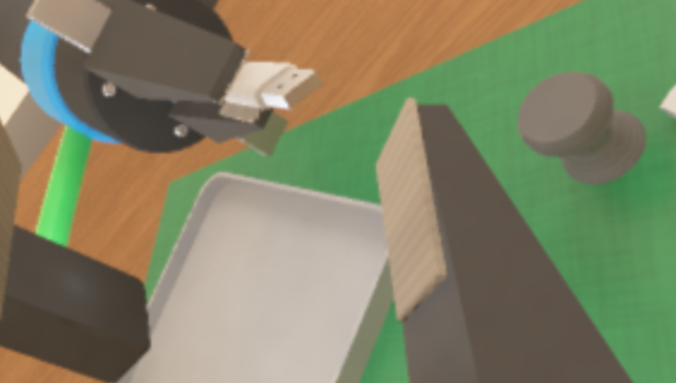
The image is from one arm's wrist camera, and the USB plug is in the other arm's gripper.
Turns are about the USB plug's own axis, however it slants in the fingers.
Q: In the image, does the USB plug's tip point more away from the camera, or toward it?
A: toward

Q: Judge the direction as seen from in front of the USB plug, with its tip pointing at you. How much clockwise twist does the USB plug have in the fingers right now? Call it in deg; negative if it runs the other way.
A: 28

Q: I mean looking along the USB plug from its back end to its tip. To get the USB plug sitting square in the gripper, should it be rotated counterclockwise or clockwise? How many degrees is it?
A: 28° clockwise
